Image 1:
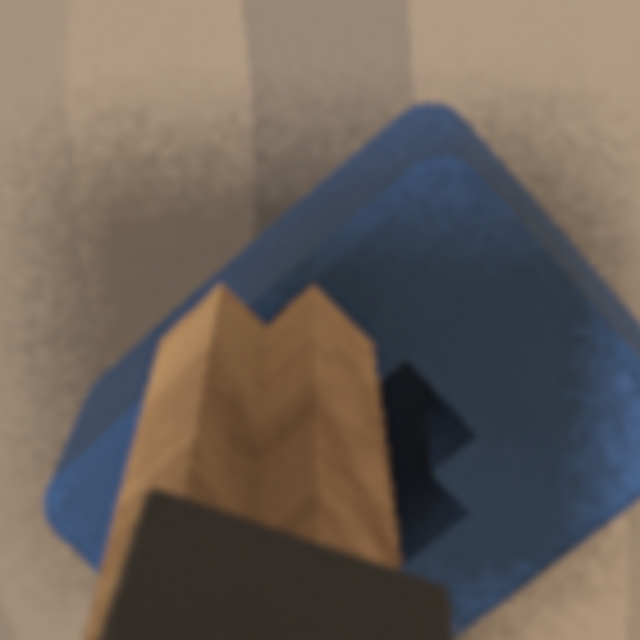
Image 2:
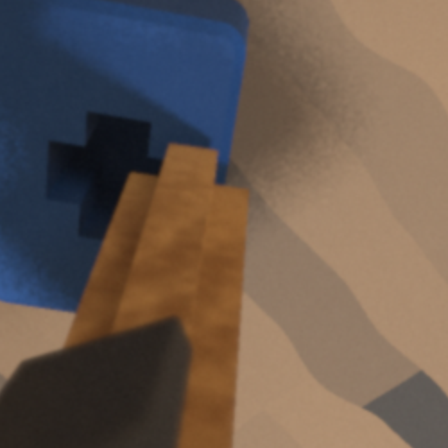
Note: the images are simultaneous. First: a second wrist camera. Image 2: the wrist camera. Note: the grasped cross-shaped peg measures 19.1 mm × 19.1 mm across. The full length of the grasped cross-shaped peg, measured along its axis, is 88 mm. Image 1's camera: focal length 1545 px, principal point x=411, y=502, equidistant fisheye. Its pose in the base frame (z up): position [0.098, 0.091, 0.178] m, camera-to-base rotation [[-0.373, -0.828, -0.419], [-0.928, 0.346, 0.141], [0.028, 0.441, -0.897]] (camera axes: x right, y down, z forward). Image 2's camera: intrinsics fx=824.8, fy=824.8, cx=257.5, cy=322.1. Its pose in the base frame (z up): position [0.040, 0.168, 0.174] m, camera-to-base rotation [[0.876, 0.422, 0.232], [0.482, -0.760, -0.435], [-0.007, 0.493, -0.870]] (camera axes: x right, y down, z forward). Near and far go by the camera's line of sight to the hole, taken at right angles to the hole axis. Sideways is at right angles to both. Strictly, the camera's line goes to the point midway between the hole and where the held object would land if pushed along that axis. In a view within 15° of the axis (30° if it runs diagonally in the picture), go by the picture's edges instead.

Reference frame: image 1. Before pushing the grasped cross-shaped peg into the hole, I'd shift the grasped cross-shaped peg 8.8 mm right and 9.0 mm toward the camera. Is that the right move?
No. That move goes the wrong way. Shift the grasped cross-shaped peg 8.8 mm right and 9.0 mm away from the camera. Then guide it straight in.
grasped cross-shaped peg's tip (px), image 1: x=266, y=383
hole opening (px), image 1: x=355, y=468
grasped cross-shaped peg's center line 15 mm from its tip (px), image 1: x=262, y=447
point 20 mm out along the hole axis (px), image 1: x=354, y=570
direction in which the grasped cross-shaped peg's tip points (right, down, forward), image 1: [-0.06, -0.41, 0.91]
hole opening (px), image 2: x=113, y=181
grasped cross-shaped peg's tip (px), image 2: x=187, y=202
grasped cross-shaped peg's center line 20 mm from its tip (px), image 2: x=175, y=260
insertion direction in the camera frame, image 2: [0.01, -0.49, 0.87]
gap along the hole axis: 2.7 mm
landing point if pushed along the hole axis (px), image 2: x=189, y=196
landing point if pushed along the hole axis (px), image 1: x=267, y=372

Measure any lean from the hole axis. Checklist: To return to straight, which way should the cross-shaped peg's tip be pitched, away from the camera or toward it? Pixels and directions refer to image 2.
The tip should be pitched 2.6° away from the camera.

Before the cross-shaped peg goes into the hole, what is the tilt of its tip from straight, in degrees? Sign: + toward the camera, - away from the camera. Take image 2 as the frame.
+2.6°
